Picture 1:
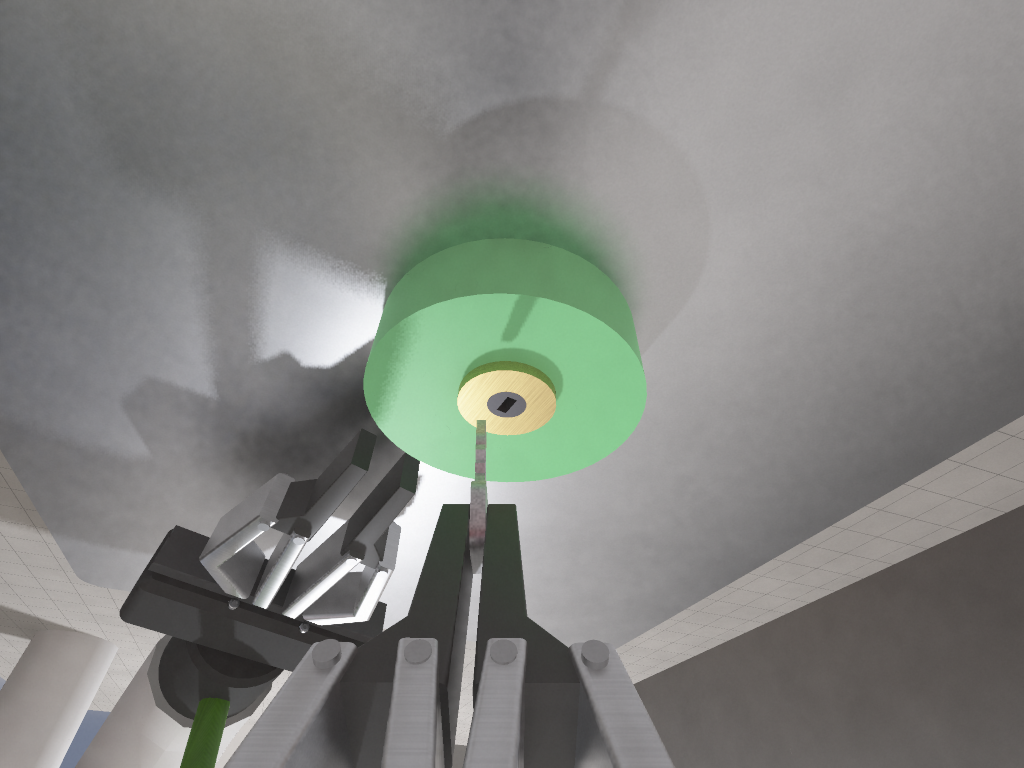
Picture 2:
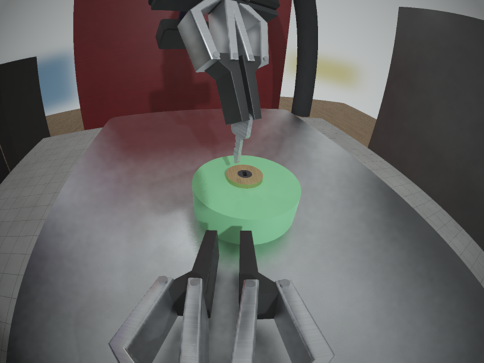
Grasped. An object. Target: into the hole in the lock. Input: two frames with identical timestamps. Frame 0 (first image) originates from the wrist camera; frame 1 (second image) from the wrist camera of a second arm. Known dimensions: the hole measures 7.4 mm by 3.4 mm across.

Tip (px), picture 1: (481, 422)
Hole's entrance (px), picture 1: (506, 405)
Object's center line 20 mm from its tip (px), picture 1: (480, 479)
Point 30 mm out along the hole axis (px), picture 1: (503, 485)
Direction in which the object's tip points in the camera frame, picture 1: [-0.03, -0.75, 0.66]
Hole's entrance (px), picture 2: (244, 173)
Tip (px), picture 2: (235, 162)
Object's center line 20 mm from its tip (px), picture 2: (238, 140)
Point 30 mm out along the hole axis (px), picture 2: (248, 141)
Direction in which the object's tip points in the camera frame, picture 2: [-0.14, 0.82, 0.55]
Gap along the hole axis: 10.7 mm
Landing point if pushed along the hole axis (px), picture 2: (234, 173)
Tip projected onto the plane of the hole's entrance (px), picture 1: (483, 395)

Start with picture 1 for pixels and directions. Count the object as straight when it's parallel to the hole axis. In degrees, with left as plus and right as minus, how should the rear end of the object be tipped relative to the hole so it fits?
+3°

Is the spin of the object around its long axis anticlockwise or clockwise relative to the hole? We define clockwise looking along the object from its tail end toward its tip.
Anticlockwise

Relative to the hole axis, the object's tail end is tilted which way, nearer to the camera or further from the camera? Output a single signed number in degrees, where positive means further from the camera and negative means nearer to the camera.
1

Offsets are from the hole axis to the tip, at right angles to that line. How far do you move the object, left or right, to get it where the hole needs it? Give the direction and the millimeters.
7.5 mm right

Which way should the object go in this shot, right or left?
It should go right.

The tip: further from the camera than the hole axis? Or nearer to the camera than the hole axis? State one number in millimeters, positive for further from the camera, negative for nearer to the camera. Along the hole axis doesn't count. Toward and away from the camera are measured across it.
-3.8

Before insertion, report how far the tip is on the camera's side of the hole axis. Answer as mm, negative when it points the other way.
3.8

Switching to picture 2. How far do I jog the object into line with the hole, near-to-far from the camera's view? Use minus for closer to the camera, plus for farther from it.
+1.3 mm

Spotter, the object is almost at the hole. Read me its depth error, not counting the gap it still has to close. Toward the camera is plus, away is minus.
+1.3 mm
